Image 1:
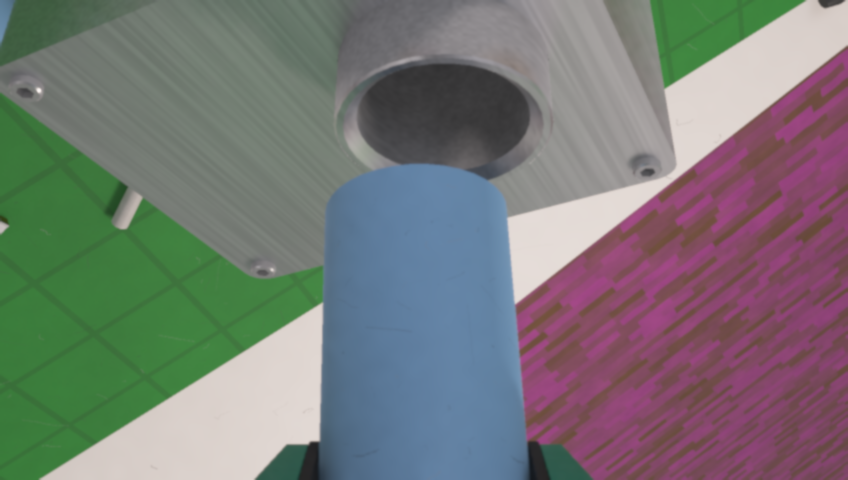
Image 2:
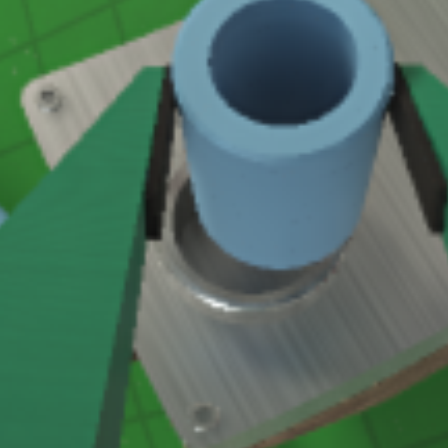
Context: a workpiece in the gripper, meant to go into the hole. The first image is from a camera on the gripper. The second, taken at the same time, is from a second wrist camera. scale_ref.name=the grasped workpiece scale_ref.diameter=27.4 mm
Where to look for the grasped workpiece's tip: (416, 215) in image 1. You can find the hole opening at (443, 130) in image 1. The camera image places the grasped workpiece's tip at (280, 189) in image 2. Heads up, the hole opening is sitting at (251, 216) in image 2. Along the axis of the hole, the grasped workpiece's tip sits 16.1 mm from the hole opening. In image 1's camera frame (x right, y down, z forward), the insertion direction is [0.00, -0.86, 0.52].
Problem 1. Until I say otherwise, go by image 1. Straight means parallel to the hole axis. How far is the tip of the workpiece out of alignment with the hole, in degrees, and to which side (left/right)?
2 degrees, left
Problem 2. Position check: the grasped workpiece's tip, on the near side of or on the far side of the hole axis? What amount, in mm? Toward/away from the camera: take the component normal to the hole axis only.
Near side, 0.2 mm
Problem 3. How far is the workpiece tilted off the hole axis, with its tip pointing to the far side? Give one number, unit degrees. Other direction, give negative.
-2
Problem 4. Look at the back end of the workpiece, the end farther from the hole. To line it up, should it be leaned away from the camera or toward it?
Toward it
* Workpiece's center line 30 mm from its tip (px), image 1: (421, 404)
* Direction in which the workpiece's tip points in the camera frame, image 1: [-0.03, -0.87, 0.49]
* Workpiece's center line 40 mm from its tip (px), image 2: (282, 88)
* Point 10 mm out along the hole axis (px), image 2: (253, 200)
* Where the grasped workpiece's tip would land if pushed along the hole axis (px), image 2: (276, 217)
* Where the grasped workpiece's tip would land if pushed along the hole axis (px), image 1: (416, 130)
